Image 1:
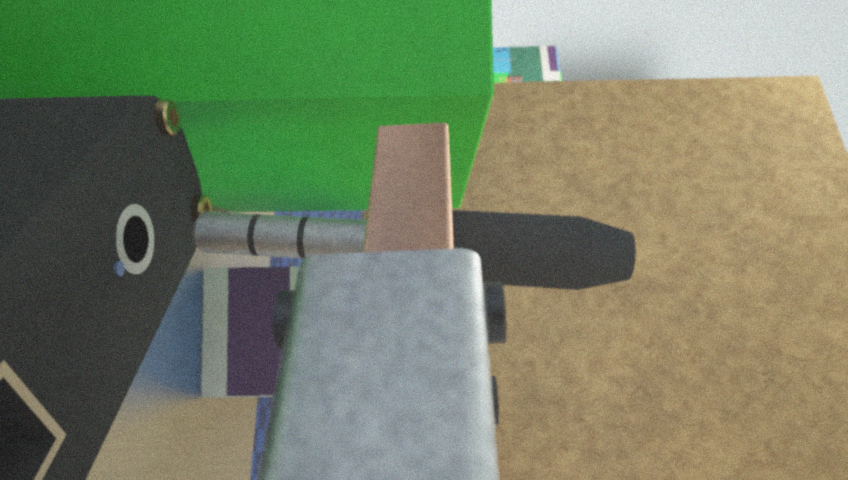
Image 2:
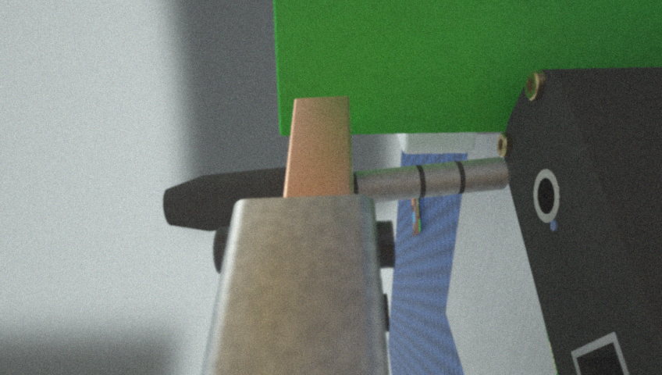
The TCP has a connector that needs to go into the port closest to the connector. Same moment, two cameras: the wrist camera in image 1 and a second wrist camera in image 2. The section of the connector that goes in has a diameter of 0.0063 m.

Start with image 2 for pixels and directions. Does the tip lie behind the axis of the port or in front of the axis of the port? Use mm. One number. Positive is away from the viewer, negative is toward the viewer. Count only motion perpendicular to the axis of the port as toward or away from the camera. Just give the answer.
0
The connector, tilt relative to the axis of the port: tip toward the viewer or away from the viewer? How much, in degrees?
away, 3.4°
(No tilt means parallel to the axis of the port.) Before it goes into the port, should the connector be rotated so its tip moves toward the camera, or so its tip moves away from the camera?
It should be rotated so its tip moves toward the camera.
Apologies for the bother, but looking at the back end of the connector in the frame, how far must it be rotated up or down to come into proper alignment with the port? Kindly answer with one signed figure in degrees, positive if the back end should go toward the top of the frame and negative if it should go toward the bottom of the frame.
+4.9°
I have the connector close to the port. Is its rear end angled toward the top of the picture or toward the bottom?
Bottom
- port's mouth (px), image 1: [136, 239]
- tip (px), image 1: [199, 231]
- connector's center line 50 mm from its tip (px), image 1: [526, 250]
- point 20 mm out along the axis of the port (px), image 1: [271, 237]
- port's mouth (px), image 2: [545, 195]
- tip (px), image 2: [505, 172]
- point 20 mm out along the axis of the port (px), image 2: [441, 197]
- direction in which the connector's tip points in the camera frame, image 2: [0.99, -0.10, 0.04]
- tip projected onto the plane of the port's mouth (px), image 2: [544, 171]
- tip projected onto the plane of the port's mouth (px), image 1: [151, 232]
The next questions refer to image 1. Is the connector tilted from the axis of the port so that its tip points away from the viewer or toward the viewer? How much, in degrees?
away, 4.5°
